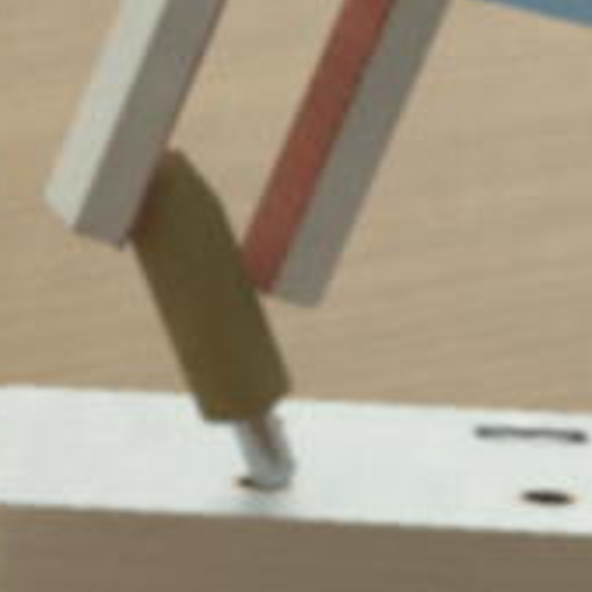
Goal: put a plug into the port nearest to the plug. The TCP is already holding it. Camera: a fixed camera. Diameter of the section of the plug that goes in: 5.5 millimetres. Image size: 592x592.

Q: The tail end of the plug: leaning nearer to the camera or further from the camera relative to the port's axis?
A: Nearer
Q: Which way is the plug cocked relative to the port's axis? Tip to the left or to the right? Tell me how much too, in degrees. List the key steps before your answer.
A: Tip at (278, 480)
30 mm back along its center line: (189, 255)
If it were straight, that would be at (295, 225)
The difference has a component of 103.6 px to the left
At about 9.03 px/mm, that's 103.6 / 9.03 = 11.5 mm
Its tail end leans asin(11.5 / 30) = 23° that way, so its tip points to the right
Final answer: Right, 23 degrees
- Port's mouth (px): (262, 483)
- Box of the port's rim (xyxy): [236, 475, 288, 491]
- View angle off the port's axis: 73 degrees
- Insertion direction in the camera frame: [-0.02, 0.95, 0.31]
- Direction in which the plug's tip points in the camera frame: [0.39, 0.83, 0.39]
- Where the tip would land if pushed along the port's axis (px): (277, 490)
